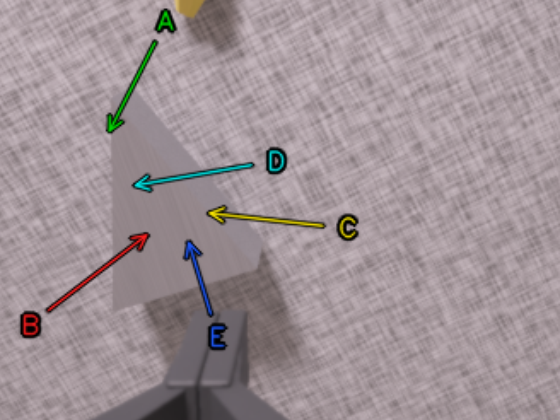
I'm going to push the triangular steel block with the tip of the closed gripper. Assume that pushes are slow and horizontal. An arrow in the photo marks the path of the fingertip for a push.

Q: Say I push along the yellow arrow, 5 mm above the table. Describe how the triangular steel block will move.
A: It slides, and turns clockwise by about 25° (seen from above).
